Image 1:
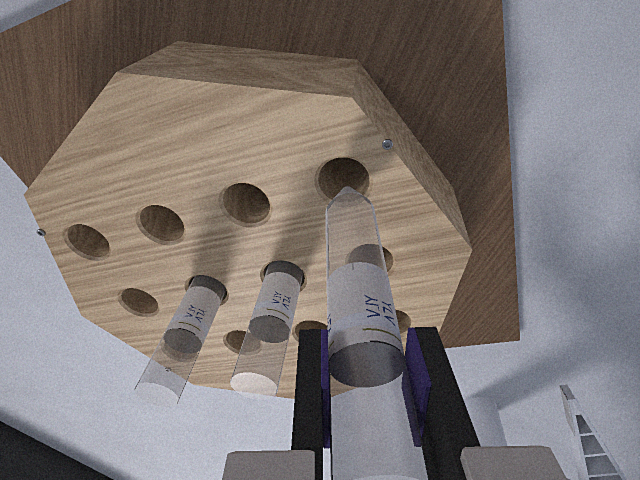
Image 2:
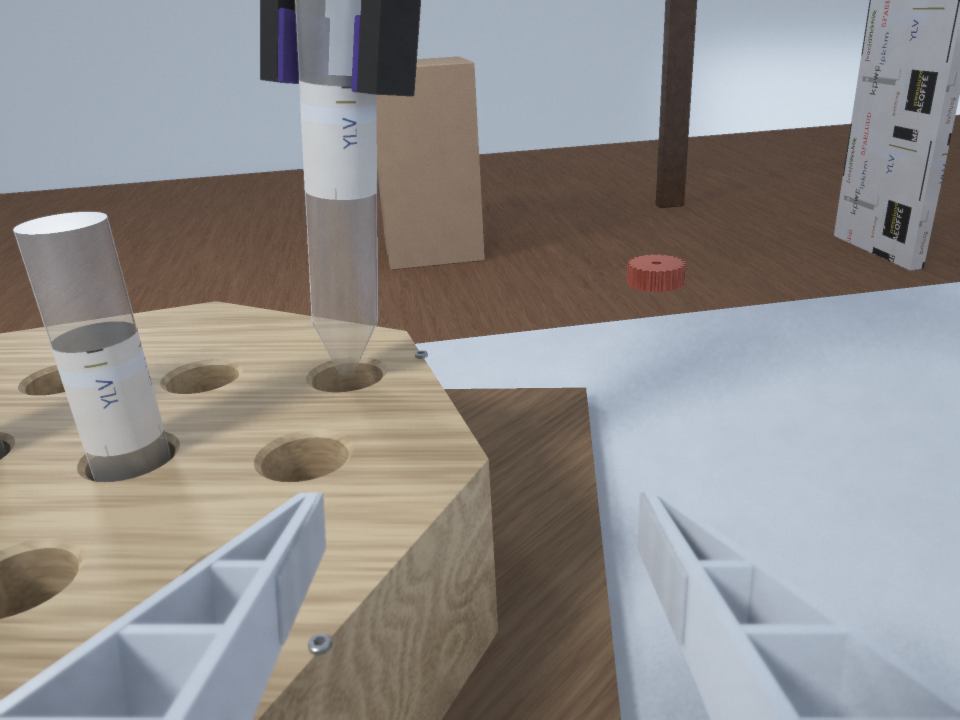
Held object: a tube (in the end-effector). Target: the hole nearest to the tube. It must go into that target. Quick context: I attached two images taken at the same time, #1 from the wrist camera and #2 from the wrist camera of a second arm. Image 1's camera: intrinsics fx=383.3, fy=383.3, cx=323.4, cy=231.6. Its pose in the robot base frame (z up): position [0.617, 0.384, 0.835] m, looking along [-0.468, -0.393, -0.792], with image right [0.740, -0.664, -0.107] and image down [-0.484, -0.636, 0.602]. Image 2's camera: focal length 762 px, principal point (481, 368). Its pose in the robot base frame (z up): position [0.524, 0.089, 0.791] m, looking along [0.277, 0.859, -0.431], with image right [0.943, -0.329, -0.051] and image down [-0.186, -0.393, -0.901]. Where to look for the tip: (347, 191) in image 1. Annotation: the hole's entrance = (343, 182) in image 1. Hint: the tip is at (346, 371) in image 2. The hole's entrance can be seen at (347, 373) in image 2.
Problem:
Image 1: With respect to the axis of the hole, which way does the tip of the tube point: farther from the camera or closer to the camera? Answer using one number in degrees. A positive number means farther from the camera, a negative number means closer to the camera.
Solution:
1

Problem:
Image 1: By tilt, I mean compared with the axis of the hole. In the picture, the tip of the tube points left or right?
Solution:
left

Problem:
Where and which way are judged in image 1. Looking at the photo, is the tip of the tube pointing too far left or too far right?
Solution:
It's pointing too far left.
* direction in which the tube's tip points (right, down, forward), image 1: [-0.01, -0.60, 0.80]

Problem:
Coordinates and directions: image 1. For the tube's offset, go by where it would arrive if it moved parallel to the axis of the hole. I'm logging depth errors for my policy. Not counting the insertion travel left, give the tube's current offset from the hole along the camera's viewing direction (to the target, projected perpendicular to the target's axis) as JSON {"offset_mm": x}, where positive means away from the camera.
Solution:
{"offset_mm": 2.9}

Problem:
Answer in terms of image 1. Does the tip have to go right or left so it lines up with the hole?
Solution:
left

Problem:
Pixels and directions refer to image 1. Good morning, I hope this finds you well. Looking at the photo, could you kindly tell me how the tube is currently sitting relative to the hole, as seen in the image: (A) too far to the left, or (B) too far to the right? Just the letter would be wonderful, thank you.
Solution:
B
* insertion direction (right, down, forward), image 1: [0.11, -0.60, 0.79]
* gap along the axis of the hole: 2.4 mm
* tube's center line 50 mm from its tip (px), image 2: (342, 225)
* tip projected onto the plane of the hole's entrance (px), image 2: (347, 378)
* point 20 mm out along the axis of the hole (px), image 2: (339, 318)
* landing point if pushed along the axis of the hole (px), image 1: (347, 188)
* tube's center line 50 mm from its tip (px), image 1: (355, 264)

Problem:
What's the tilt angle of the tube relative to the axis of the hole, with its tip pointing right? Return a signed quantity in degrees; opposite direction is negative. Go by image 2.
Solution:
-6
